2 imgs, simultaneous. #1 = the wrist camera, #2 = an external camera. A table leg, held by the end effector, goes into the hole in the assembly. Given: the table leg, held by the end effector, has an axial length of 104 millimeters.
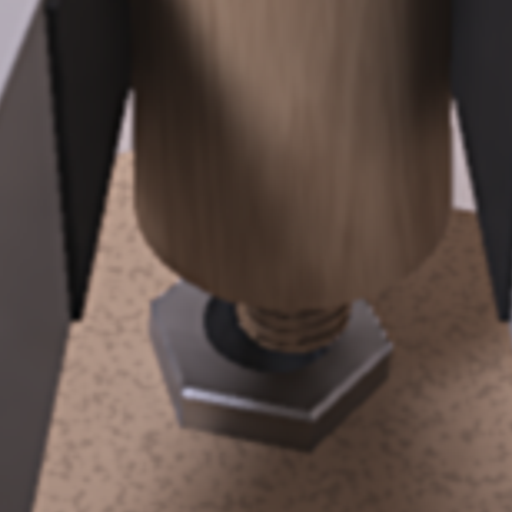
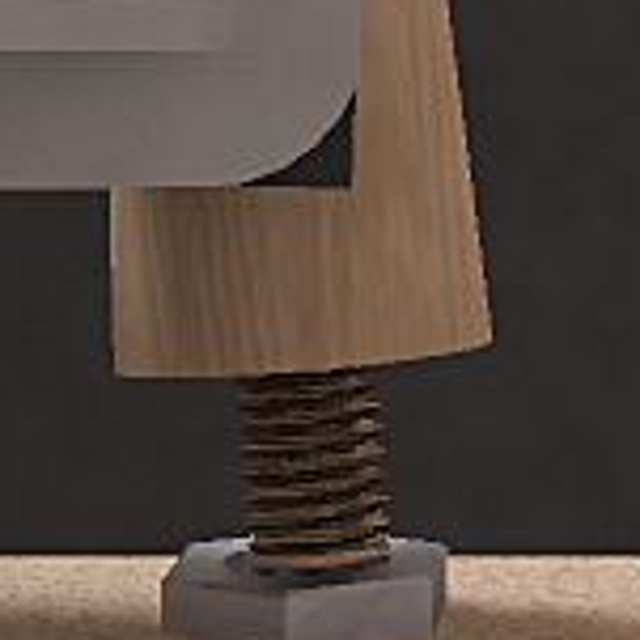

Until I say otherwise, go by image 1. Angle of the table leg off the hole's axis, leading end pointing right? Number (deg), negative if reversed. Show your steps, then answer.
Leading end at (295, 309)
30 mm back along its center line: (290, 21)
If it were straight, that would be at (322, 9)
The difference has a component of 30.6 px left
At about 13.43 px/mm, that's 30.6 / 13.43 = 2.3 mm
Its upper end leans asin(2.3 / 30) = 4° that way, so its leading end points right
Answer: 4

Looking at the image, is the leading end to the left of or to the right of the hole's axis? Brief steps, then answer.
Leading end at (295, 309), hole at (269, 321)
Gap along the axis ≈ 0.5 mm
Pushed straight in, it lands at (294, 314)
Its miss has a component of 24.6 px right
Scale that way ≈ 11.77 px/mm
Offset = 24.6 / 11.77 = 2.1 mm
Answer: right

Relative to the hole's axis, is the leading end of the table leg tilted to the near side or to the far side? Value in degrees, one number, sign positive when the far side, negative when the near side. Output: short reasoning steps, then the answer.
If it were straight, the table leg would be seen about 46° from end-on
It's seen about 42° from end-on
Its upper end leans 46 - 42 = 4° to the near side, so its leading end points to the far side
Answer: 4
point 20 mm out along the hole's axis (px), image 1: (284, 129)
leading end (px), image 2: (320, 557)
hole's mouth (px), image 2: (306, 559)
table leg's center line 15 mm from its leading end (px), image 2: (303, 337)
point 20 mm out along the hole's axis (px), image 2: (300, 269)
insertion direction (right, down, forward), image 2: [0.00, 0.99, 0.12]
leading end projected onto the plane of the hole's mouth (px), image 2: (321, 565)
